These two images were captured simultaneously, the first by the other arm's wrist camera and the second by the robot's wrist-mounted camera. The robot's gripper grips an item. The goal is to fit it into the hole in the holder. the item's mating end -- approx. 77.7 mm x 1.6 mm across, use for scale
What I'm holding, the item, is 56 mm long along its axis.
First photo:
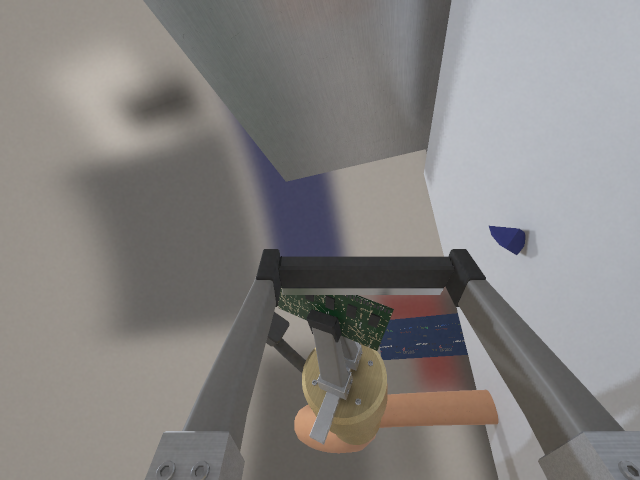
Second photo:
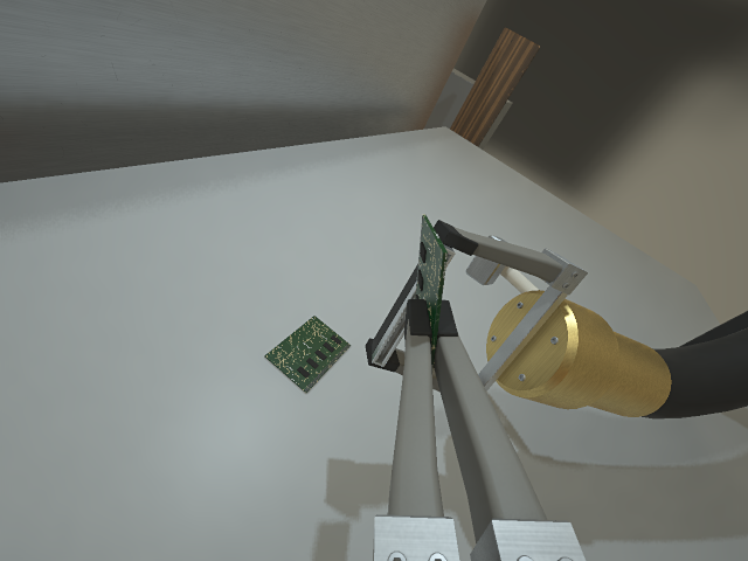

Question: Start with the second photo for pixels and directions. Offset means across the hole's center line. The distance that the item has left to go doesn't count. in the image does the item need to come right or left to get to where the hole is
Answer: left
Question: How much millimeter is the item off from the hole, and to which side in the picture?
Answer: 6.9 mm to the right
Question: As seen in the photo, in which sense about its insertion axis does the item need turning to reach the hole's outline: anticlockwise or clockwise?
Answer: clockwise
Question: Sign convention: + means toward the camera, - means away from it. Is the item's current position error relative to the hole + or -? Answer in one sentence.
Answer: The error is +.
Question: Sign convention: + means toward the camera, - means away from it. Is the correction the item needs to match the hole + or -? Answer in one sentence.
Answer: The correction is -.
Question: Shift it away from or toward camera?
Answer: Away
